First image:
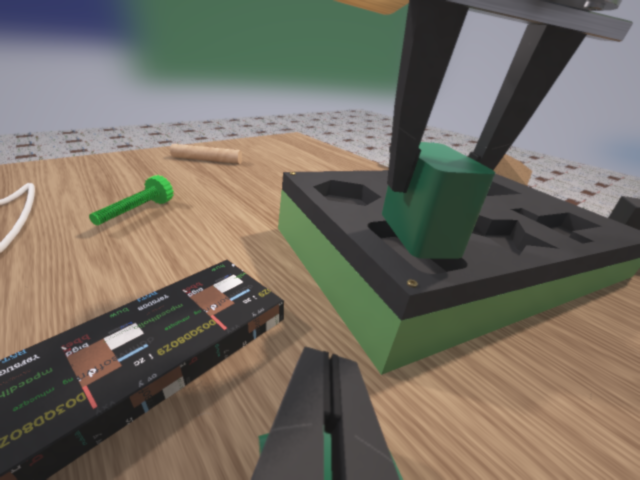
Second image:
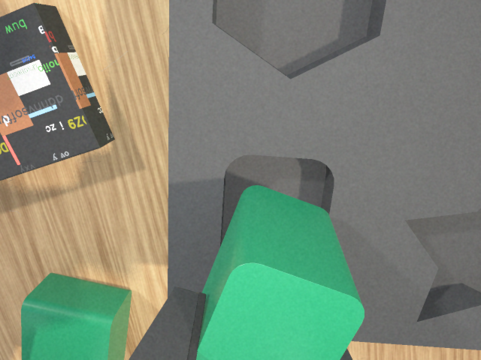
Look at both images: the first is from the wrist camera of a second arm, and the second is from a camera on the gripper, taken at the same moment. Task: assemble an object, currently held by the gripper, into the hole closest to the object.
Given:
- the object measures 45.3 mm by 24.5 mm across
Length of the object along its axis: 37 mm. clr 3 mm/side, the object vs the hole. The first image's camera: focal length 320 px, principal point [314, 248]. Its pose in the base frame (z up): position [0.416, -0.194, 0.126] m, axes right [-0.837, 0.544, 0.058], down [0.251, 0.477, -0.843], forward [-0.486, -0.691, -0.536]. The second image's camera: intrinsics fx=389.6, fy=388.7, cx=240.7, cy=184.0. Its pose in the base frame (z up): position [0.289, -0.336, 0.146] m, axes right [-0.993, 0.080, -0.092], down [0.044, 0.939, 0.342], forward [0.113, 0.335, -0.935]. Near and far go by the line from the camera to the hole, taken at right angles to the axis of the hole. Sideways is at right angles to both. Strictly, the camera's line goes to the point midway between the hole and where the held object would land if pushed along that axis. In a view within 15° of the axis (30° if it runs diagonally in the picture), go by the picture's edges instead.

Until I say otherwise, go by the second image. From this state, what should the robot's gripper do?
Swing the object's rear end 2° right, pivoting on its leading end. Roll it 16° counterclockwise, as seen from its rear end. Shift the object 4.2 mm right and 3.3 mm closer to the camera. Then slide it straight in.
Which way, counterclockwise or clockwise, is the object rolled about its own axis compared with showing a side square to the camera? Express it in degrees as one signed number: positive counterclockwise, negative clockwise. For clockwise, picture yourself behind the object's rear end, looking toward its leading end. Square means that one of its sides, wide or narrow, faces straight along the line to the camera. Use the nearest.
-20
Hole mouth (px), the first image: [413, 242]
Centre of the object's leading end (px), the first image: [418, 232]
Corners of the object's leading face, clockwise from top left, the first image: [379, 211], [422, 212], [466, 258], [413, 258]
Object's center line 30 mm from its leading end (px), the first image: [436, 171]
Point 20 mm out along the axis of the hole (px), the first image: [425, 206]
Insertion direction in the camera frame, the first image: [-0.12, 0.85, 0.51]
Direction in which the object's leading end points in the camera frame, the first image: [-0.09, 0.85, 0.52]
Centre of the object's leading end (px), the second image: [259, 267]
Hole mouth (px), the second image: [272, 240]
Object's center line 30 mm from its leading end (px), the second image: [257, 347]
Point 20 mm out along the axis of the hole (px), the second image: [277, 280]
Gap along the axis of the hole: 8.6 mm
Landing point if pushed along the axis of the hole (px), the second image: [258, 251]
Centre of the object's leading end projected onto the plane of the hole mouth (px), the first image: [413, 247]
